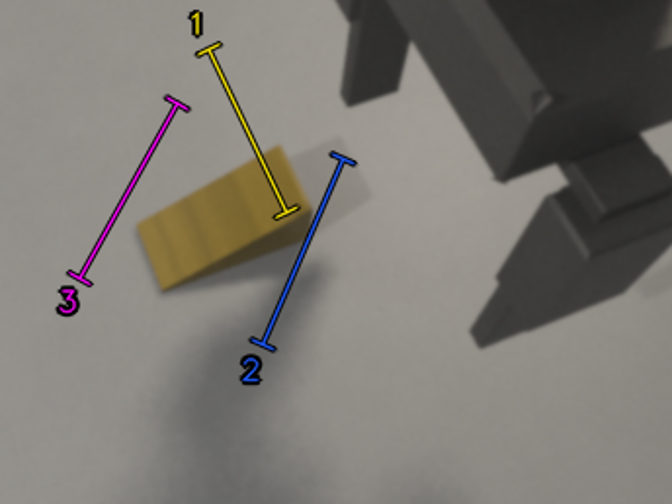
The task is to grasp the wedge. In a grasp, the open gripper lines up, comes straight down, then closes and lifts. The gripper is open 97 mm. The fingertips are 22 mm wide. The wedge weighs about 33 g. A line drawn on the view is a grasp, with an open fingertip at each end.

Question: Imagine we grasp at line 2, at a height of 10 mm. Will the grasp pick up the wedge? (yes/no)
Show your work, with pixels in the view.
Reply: Open fingertips: (262, 344) and (343, 158)
Way in: clear.
The fingers overlap it by 16 mm from their tips.
They meet a corner or a slope.
That's too steep for friction to hold.
Answer: no
